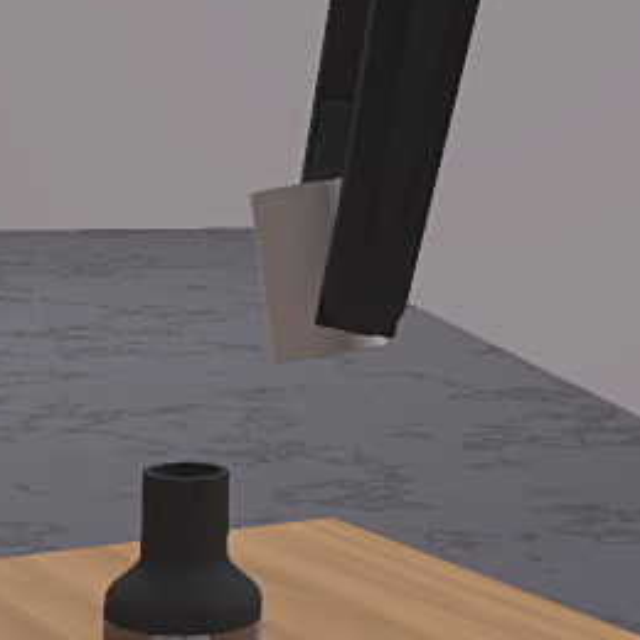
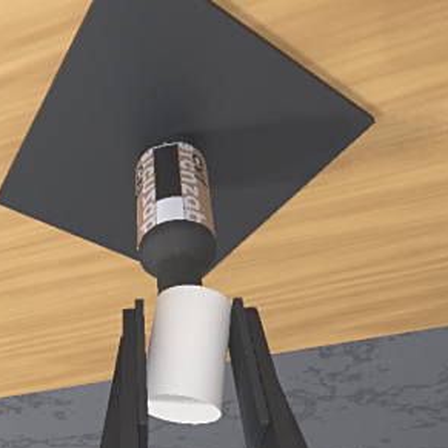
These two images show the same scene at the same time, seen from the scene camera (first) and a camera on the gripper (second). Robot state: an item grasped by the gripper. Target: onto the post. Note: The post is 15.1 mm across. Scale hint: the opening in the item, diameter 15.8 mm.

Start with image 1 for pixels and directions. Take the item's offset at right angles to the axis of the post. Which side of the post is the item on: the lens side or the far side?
the far side
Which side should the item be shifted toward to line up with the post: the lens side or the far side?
the lens side
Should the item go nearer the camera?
Yes
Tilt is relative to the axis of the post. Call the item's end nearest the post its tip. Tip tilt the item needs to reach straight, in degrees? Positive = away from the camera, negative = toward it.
+9°
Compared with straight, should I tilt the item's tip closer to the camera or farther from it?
Farther from the camera.
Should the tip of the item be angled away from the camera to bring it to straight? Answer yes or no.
yes
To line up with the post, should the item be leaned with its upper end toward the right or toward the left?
Its upper end should be leaned toward the right.
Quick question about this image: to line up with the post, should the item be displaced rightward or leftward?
It should be displaced leftward.
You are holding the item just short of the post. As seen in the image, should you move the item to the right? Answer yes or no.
No
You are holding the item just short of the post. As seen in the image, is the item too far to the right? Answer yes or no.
Yes
